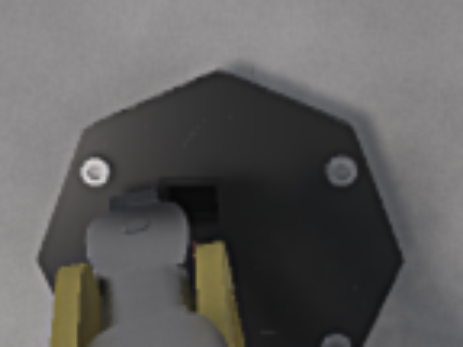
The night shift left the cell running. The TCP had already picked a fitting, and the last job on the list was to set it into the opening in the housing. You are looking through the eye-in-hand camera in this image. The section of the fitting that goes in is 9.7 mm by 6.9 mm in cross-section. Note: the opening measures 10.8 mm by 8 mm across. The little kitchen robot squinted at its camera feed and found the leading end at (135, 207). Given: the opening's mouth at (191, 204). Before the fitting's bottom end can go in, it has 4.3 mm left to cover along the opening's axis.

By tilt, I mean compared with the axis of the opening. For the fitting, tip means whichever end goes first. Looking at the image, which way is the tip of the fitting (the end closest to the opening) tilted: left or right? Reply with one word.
left
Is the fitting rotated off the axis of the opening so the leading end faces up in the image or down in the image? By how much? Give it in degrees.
up, 6.7°
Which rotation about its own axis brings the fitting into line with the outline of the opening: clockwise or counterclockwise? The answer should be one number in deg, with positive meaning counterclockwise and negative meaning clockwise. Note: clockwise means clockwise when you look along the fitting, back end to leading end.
-9.3
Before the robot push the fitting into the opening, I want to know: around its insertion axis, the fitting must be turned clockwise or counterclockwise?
Clockwise
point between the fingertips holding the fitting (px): (148, 267)
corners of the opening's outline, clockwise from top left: (165, 185), (217, 185), (218, 223), (166, 223)
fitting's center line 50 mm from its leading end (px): (149, 309)
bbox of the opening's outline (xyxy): [165, 185, 218, 223]
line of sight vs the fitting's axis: 18.3°
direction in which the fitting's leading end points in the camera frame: [-0.02, -0.42, 0.91]
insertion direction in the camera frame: [0.14, -0.31, 0.94]
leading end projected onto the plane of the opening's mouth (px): (137, 203)
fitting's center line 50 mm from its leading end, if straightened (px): (96, 272)
